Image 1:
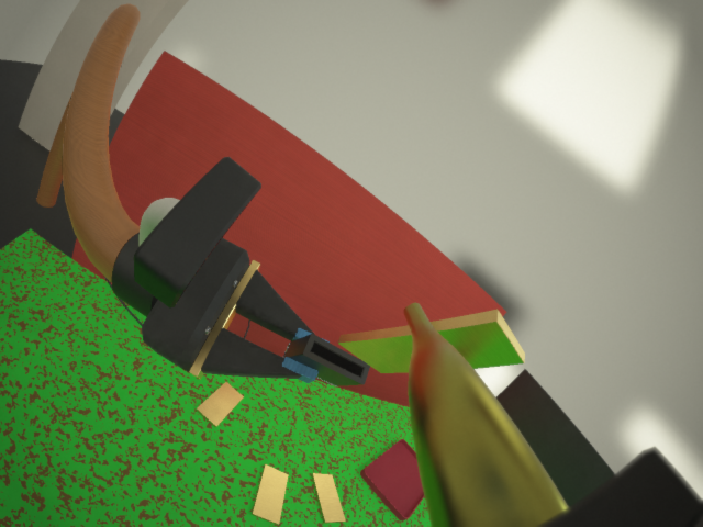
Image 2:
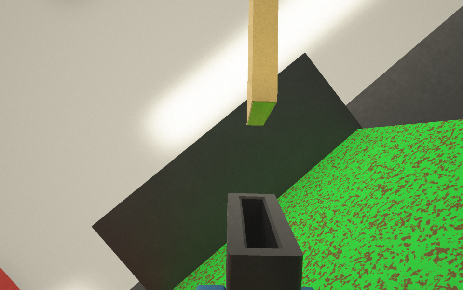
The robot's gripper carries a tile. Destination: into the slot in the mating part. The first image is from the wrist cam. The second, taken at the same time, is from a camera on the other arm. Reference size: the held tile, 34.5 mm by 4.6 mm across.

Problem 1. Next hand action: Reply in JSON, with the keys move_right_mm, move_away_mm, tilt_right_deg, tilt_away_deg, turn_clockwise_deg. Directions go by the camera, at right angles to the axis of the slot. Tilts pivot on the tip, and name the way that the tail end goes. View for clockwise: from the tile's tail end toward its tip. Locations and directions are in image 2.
{"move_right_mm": 0.2, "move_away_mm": 0.0, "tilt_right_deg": 1, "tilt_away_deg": -11, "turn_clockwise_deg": -1}
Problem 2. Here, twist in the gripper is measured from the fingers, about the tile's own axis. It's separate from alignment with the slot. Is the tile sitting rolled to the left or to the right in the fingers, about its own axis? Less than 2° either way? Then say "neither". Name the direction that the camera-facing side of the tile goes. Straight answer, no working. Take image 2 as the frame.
right
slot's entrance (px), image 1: (338, 360)
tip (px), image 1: (361, 355)
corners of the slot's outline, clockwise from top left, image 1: (314, 341), (364, 368), (361, 377), (311, 351)
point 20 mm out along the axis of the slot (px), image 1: (357, 356)
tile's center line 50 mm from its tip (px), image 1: (447, 348)
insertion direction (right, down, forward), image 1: [-0.53, 0.37, 0.76]
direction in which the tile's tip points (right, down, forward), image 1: [-0.68, 0.26, 0.69]
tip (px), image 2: (258, 116)
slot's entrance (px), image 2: (256, 217)
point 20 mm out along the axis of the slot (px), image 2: (259, 132)
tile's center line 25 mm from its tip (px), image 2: (260, 9)
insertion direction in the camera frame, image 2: [-0.02, 0.99, 0.13]
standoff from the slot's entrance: 24 mm
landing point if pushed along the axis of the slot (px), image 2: (255, 217)
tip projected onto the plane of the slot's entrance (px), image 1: (338, 360)
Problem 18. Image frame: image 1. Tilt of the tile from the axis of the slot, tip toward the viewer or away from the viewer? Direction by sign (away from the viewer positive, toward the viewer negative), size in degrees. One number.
-9
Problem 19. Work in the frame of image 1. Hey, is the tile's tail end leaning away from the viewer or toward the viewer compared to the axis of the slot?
away
